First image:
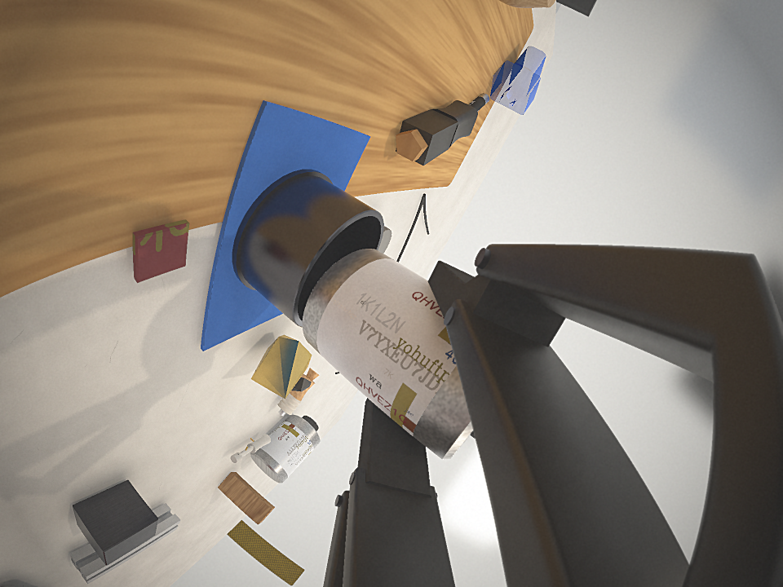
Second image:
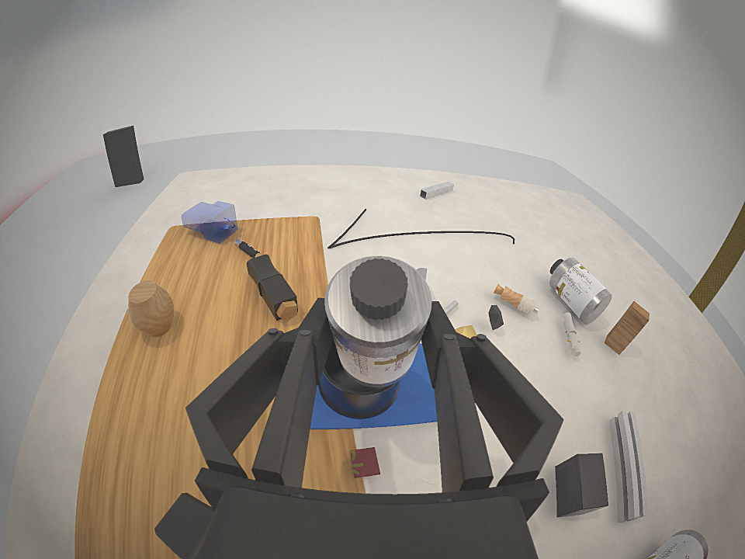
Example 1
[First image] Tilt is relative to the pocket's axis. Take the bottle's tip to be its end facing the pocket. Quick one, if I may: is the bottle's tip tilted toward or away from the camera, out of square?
Away
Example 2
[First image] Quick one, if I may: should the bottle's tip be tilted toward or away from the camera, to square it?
Toward
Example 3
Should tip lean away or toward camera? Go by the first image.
toward
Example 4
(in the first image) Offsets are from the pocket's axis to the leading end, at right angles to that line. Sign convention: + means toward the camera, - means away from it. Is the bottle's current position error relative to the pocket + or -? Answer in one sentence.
The error is -.
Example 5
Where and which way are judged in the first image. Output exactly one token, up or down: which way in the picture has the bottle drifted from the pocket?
down
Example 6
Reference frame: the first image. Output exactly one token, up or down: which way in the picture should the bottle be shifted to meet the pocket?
up
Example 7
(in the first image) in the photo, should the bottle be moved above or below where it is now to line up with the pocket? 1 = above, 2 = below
1
